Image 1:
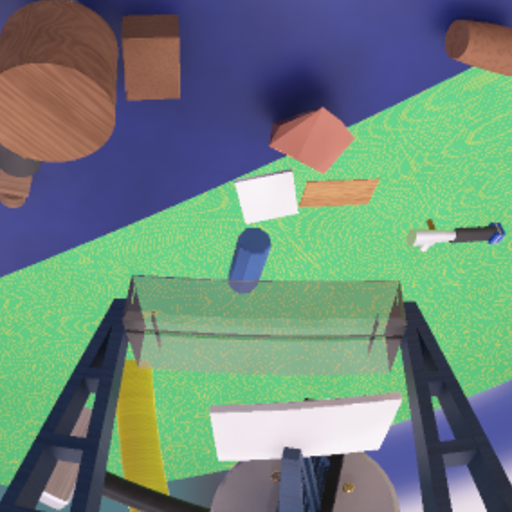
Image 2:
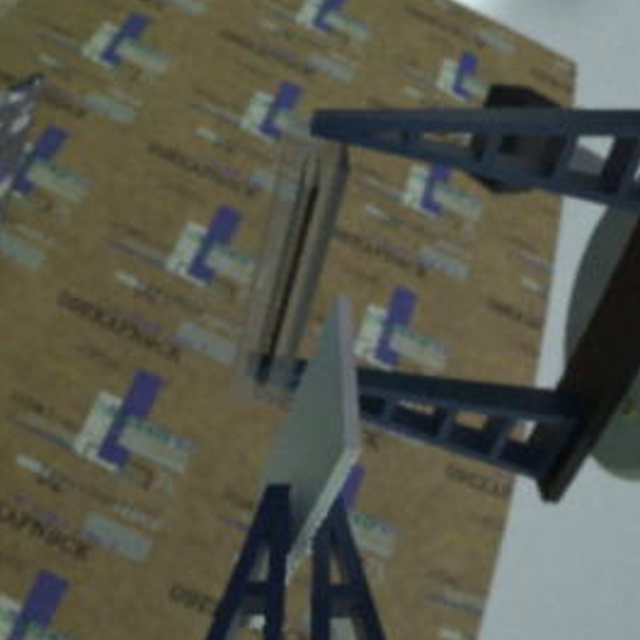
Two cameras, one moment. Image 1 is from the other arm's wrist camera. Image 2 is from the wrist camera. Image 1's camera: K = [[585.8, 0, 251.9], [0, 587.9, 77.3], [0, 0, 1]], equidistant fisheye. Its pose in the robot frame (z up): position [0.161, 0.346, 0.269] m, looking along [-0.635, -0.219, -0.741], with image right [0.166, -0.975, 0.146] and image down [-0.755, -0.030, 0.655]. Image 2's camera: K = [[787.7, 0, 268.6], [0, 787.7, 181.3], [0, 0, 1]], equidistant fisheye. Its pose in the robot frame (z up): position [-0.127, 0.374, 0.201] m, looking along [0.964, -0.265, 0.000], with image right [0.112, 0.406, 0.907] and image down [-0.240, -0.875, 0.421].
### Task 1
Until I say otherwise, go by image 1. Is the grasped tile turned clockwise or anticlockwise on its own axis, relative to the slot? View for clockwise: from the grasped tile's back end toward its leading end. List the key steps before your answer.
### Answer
Across its leading end, its midline runs from [209, 408] to [401, 394]
Matched to the slot, that would run from [210, 401] to [402, 401]
So it's rolled about 5° clockwise
Answer: Clockwise
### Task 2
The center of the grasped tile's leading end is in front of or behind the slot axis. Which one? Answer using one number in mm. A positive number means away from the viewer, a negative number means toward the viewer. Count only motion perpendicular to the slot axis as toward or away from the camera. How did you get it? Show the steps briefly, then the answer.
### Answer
Image 1: leading end at [307, 404], slot at [264, 352]
Image 2: leading end at [300, 394], slot at [283, 294]
Let g be the gap along the axis, d the offset away from image 1's camera, and s the offset to the right in image 1
s ≈ 12.1 mm
In image 1 it looks 14.3 mm out along the axis: 0.49 g - 0.87 d + 0.07 s = 14.3
In image 2 it looks 4.9 mm across the axis (right is positive): -1.0 d - 0.09 s = 4.9
Solving: g = 16.8 mm, d = -6.0 mm
Answer: -6.0
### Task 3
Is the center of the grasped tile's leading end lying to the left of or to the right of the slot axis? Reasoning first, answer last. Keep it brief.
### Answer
Leading end at [307, 404], slot at [264, 352]
Gap along the axis ≈ 16.9 mm
Pushed straight in, it lands at [311, 376]
Its miss has a component of 49.5 px to the right
Scale that way ≈ 4.1 px/mm
Offset = 49.5 / 4.1 = 12.1 mm
Answer: Right
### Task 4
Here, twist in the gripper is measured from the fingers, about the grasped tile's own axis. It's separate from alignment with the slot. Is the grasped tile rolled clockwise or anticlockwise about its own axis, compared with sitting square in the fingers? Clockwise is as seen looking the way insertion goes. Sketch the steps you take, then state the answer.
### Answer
Across its leading end, its midline runs from [209, 408] to [401, 394]
Square in the fingers, that would run from [213, 384] to [402, 419]
So it's rolled about 17° clockwise
Answer: Clockwise
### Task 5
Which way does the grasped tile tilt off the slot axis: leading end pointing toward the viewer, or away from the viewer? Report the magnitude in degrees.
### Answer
1° away
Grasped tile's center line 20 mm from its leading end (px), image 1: [303, 431]
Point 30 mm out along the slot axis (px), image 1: [263, 401]
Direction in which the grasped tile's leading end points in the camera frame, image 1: [-0.01, -0.83, -0.55]
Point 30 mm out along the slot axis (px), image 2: [277, 387]
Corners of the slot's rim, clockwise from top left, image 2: [305, 185], [319, 188], [265, 387], [253, 385]
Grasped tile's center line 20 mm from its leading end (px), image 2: [299, 465]
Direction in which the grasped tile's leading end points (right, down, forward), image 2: [0.05, -0.43, 0.90]
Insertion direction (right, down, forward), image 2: [0.06, -0.43, 0.90]
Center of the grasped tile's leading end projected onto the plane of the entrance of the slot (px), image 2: [302, 344]
